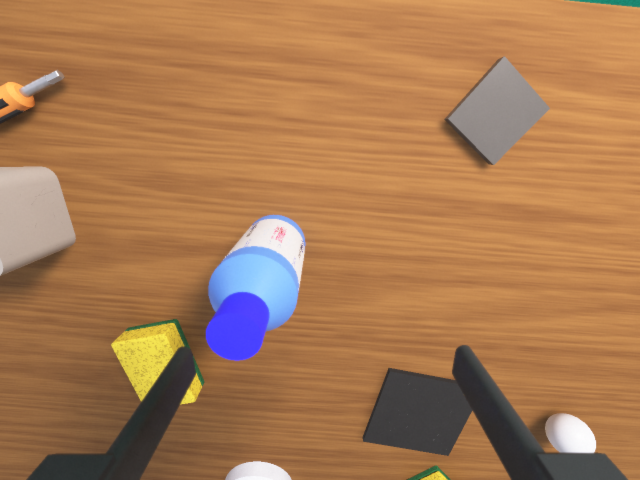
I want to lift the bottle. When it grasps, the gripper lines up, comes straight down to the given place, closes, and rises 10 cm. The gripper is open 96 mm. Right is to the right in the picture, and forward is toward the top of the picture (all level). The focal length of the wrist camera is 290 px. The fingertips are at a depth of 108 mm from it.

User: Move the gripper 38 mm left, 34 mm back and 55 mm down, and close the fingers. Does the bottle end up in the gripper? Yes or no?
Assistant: No

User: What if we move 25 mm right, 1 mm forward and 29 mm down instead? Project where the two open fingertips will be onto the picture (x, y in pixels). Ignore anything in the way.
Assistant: [272, 315] and [479, 313]

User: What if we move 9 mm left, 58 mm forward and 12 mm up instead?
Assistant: [112, 218] and [467, 215]

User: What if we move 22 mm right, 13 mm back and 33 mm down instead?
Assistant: [271, 334] and [465, 333]

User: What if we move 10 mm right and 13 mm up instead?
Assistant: [208, 389] and [499, 388]

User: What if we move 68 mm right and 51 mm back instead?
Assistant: [369, 457] and [594, 457]

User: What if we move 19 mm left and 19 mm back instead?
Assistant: [154, 399] and [397, 398]

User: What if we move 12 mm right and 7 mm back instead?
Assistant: [228, 375] and [481, 374]

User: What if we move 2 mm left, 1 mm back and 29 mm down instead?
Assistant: [217, 319] and [422, 318]
